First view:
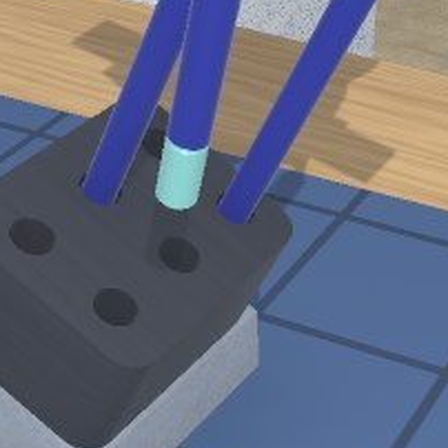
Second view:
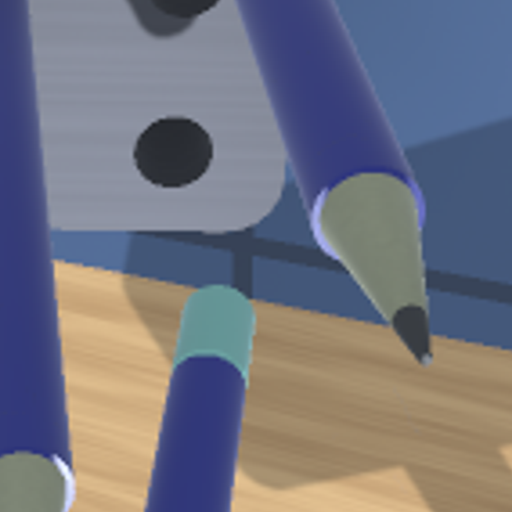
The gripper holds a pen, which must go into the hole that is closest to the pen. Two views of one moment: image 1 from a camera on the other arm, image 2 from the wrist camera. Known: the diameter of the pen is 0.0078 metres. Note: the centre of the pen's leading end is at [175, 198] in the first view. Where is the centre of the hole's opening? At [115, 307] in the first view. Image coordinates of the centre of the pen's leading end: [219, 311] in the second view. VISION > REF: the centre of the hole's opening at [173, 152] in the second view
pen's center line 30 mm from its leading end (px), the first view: [203, 64]
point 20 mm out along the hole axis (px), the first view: [145, 248]
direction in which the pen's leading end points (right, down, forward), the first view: [-0.25, 0.63, 0.73]
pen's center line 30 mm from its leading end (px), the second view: [193, 476]
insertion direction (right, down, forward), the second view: [-0.04, -0.44, 0.90]
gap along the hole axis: 37 mm
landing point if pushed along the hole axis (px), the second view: [183, 158]
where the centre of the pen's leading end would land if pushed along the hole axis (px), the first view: [118, 312]

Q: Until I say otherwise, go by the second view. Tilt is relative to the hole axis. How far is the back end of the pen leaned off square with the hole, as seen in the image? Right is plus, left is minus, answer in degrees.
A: -11°

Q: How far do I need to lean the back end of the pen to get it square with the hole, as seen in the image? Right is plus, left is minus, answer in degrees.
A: 11°

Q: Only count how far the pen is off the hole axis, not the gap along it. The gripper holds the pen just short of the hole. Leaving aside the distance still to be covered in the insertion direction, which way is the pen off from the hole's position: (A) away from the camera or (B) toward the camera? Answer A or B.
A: A
